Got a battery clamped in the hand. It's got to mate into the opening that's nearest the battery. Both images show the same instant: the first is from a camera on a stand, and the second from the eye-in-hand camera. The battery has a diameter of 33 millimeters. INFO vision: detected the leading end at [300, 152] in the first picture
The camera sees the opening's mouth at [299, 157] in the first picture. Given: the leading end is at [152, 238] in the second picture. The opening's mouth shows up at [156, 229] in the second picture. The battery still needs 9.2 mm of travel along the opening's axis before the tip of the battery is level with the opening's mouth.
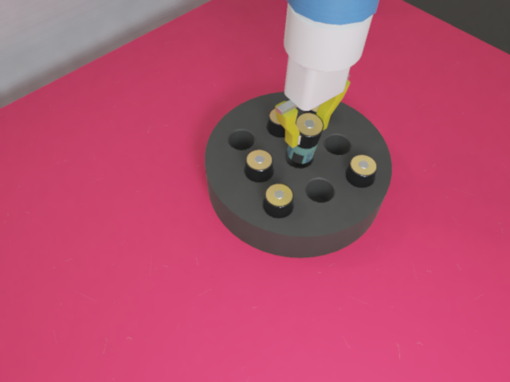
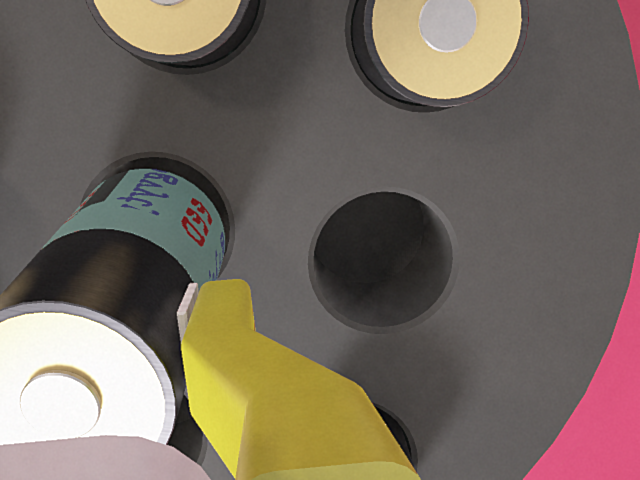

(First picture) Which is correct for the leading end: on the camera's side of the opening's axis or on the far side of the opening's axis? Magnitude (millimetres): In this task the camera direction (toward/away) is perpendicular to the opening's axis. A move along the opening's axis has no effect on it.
1 mm to the far side
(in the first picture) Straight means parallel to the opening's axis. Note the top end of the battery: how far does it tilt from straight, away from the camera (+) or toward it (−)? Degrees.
-9°
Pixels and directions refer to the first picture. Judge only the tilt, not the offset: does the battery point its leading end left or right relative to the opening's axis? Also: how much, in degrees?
5° left
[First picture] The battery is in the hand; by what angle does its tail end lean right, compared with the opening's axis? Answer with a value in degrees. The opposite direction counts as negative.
+5
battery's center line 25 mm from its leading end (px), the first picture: [303, 141]
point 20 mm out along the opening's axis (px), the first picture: [300, 146]
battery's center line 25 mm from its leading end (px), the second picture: [124, 289]
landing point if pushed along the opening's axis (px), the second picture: [159, 229]
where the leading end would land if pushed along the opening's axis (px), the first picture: [299, 156]
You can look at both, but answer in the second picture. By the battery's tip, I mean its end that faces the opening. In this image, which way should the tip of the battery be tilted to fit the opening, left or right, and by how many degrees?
Left, 2 degrees
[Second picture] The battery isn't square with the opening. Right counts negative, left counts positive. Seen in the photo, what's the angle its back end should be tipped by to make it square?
-2°
